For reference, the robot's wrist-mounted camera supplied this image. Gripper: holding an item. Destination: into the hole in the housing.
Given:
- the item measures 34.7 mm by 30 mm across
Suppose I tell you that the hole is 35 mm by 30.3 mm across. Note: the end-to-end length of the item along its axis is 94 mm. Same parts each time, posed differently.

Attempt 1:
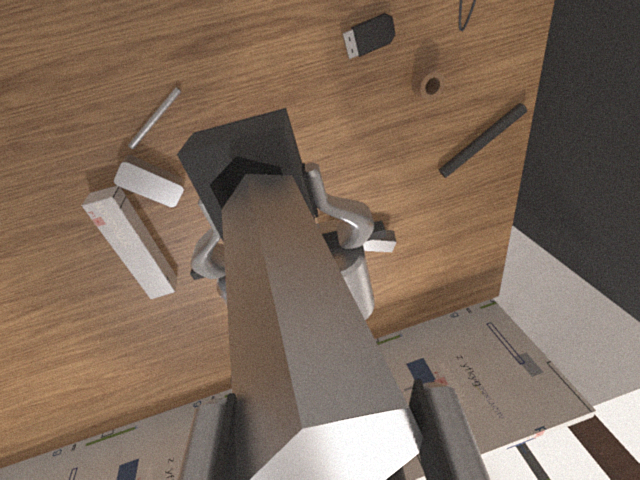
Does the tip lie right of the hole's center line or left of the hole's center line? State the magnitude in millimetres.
7 mm right

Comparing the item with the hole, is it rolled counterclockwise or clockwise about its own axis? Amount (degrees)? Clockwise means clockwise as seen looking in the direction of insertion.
7° counterclockwise

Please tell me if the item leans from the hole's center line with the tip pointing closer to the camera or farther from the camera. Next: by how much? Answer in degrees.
6° farther
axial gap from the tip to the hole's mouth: 11 mm

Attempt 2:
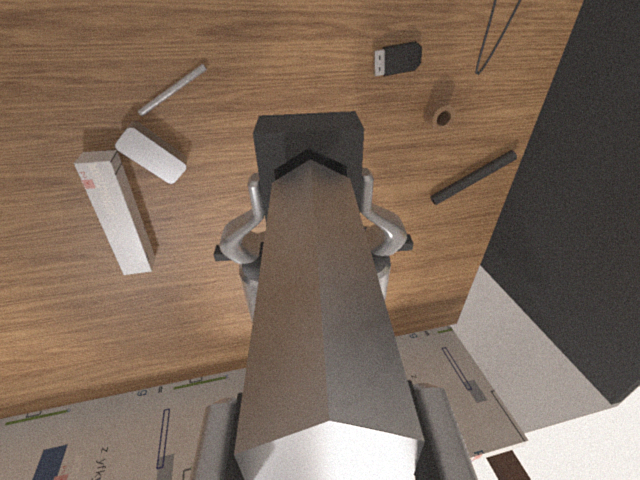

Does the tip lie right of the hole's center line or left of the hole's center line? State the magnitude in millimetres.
0 mm

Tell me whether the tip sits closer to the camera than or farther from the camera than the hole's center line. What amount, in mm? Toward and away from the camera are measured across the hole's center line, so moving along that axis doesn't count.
0 mm

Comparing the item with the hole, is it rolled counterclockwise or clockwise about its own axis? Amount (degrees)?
0°

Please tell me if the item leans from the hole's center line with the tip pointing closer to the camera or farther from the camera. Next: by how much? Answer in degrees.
0°
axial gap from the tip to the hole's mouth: 12 mm

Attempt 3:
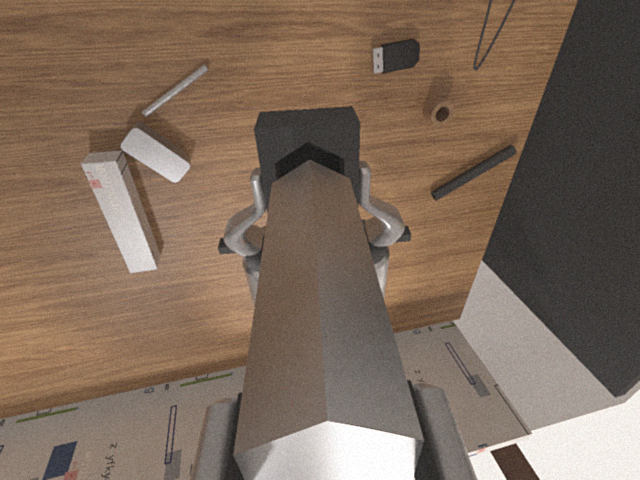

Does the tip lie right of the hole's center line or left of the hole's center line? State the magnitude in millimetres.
0 mm

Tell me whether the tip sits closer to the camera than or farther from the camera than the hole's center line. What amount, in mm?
0 mm

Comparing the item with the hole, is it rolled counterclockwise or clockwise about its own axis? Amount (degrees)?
0°

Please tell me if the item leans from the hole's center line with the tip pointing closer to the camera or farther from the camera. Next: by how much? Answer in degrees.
0°
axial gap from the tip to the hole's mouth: 19 mm

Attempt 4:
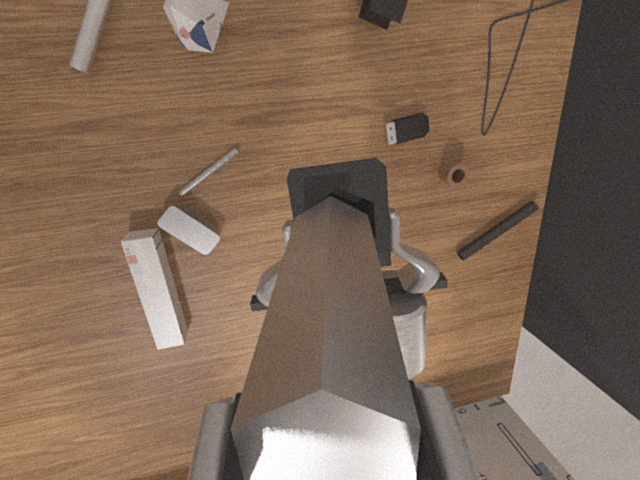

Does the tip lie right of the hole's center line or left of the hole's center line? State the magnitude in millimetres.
5 mm left

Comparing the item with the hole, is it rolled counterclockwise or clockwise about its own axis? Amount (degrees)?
4° clockwise

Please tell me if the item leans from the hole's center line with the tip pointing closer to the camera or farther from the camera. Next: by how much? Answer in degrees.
2° closer
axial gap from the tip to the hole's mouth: 12 mm
